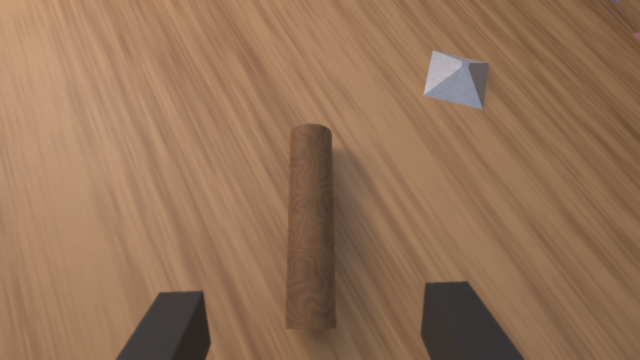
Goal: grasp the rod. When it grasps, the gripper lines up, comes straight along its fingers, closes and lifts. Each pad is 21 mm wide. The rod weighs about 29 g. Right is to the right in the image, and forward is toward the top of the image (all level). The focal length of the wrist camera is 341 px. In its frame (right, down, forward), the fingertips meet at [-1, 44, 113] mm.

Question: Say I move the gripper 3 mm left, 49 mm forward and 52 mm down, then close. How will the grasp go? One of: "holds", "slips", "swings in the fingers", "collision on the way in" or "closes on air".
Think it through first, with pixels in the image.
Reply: Open fingertips: [243, 214] and [377, 210]
Their height above the table: 15 mm
Way in: clear.
The fingers overlap it by 21 mm from their tips.
Width at the pads: 23 mm
Once gripped, the pads press on it head-on.
Weight: about 29 g
Center of mass: [310, 221]
The pads can hold that.
Answer: holds

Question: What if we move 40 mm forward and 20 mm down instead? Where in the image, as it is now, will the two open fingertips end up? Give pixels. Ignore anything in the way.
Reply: [233, 215] and [398, 210]
